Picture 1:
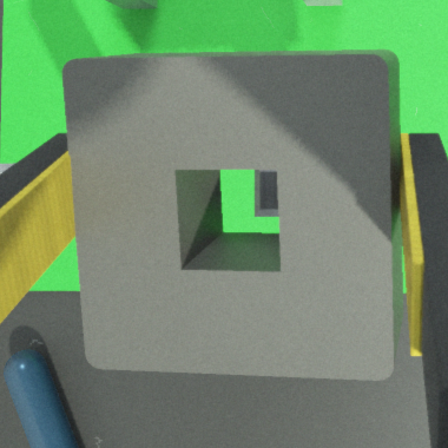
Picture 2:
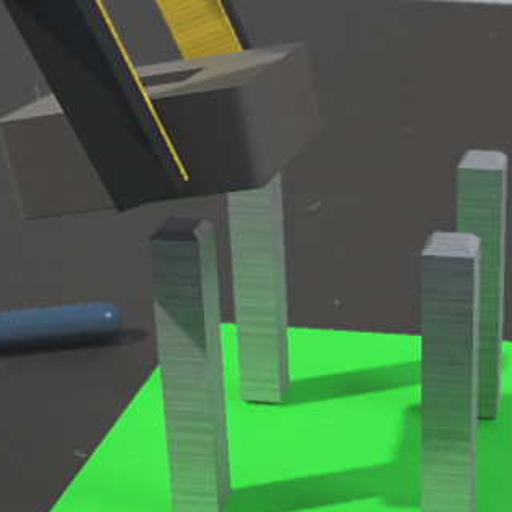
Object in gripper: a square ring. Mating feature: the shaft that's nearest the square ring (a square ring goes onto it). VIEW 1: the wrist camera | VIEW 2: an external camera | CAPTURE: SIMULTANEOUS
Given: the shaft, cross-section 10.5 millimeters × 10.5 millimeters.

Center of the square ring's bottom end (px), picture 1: (263, 190)
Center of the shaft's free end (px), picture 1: (278, 190)
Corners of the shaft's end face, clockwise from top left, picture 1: (260, 171), (297, 171), (297, 209), (260, 209)
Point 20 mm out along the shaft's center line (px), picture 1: (254, 197)
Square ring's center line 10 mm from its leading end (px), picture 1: (246, 204)
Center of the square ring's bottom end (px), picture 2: (181, 172)
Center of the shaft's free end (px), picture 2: (181, 224)
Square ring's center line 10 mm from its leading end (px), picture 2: (169, 123)
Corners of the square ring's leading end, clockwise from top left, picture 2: (18, 221), (112, 158), (324, 128), (264, 188)
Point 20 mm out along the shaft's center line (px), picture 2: (173, 130)
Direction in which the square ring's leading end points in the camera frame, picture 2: [0.17, 0.93, 0.33]
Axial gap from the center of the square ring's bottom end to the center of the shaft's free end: 11.1 mm
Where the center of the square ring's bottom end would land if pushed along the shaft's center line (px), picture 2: (185, 223)
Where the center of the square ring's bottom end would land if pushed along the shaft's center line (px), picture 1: (276, 186)
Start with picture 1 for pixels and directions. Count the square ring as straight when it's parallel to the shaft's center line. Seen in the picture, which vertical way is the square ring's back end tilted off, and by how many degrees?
Down, 10.6°
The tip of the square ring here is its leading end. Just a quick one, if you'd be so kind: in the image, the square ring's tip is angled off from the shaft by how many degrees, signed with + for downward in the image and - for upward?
-10.6°
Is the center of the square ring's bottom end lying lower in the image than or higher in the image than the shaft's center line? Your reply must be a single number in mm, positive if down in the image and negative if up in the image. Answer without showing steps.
-0.7
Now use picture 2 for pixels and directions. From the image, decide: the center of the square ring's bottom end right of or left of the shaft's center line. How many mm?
0.8 mm right
